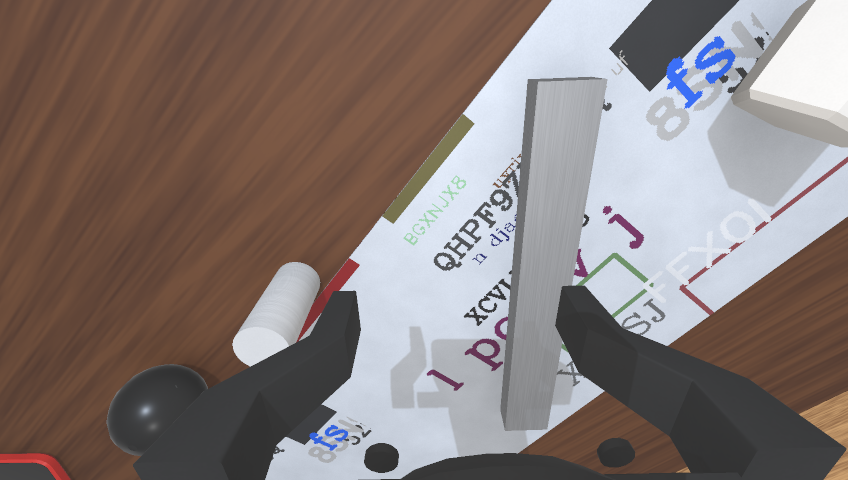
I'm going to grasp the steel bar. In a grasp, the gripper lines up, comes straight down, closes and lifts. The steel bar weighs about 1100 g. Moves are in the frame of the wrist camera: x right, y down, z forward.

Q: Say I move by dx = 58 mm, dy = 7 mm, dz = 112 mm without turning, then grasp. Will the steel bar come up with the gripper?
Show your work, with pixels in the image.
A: Open fingertips: (485, 287) and (587, 284)
Their height above the table: 12 mm
Way in: clear.
The fingers overlap it by 7 mm from their tips.
Width at the pads: 31 mm
Once gripped, the pads press on it head-on.
Weight: about 1100 g
Center of mass: (539, 289), 4 mm horizontally from the middle of where it's gripped
The pads can hold that.
Answer: Yes

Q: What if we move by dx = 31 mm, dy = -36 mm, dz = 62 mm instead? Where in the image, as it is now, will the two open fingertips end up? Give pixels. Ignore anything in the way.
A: (446, 211) and (575, 208)

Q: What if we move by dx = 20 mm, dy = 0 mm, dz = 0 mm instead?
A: (422, 311) and (622, 306)

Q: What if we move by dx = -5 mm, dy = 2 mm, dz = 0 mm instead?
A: (343, 317) and (542, 312)

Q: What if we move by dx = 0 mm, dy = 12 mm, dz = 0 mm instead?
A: (358, 349) and (558, 344)

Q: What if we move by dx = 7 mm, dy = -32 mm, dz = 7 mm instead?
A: (384, 210) and (573, 206)

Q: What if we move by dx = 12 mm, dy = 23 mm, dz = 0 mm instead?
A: (397, 385) and (597, 380)

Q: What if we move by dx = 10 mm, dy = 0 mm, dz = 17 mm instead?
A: (395, 302) and (569, 298)
